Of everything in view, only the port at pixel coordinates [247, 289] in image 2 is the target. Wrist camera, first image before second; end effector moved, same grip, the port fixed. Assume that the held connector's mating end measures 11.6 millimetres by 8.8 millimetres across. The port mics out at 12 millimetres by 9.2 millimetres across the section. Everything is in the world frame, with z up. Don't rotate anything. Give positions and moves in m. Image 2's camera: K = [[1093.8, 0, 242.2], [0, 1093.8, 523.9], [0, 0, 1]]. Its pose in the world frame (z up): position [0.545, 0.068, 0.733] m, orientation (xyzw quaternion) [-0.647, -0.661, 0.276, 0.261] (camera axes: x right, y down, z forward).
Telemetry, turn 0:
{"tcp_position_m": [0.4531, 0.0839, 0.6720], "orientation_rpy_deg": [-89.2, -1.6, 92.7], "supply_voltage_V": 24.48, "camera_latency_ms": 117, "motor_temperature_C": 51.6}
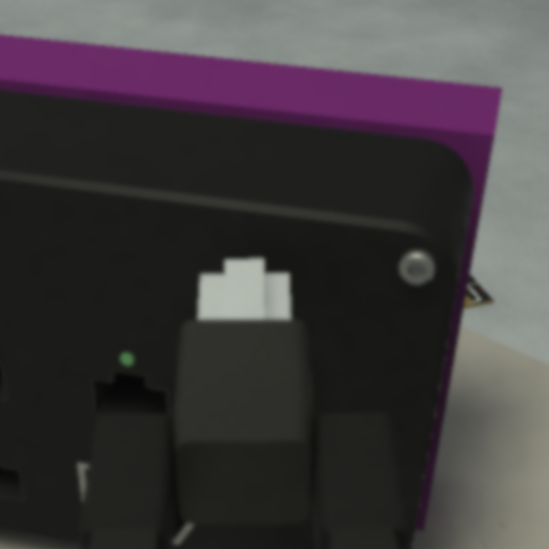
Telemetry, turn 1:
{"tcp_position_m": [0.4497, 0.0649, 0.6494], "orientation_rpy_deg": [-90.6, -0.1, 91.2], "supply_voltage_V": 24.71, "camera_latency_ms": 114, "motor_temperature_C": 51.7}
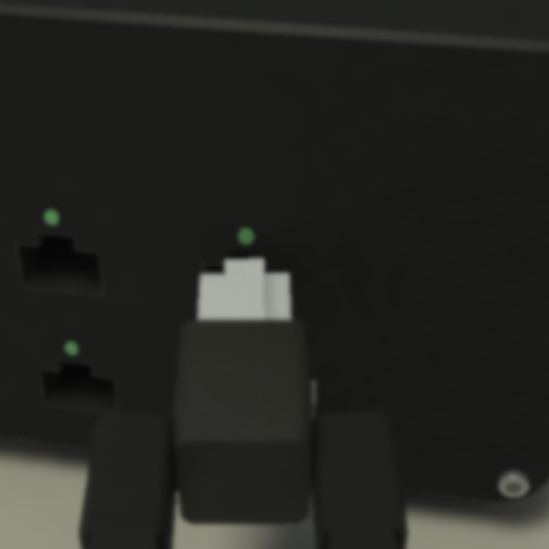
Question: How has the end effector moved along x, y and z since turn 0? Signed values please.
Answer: [-0.0034, -0.0190, -0.0226]
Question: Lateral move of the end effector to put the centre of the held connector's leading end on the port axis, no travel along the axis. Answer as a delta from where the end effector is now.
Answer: [-0.0002, -0.0008, -0.0029]
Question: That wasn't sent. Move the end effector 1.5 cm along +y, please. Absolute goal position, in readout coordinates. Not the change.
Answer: [0.4497, 0.0799, 0.6494]
